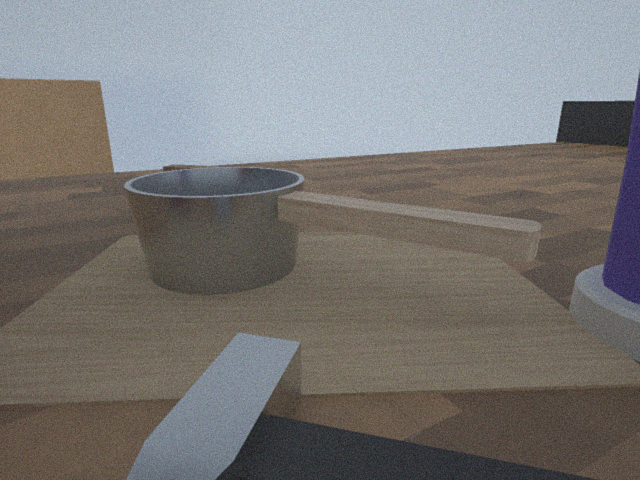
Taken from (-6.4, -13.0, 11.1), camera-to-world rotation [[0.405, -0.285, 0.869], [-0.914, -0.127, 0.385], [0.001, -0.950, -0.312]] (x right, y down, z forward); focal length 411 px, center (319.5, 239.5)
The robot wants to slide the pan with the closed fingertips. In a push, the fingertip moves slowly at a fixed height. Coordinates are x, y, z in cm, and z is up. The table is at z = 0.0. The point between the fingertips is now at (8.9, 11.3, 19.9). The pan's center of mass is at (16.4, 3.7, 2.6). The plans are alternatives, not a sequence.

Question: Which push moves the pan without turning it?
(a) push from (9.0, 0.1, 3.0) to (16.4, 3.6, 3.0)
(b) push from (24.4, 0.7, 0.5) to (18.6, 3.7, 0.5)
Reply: (a)

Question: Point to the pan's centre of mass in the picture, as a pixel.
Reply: (233, 232)

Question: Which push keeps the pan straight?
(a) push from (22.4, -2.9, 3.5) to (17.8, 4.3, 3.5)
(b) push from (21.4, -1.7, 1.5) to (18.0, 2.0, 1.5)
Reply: (b)

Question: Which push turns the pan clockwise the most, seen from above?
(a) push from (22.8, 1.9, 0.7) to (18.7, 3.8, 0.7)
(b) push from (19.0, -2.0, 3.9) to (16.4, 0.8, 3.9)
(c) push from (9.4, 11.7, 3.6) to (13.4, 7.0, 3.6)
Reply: (b)

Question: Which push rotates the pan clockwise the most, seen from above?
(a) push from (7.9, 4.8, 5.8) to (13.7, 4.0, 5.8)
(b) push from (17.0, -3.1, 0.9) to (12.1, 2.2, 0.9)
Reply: (b)
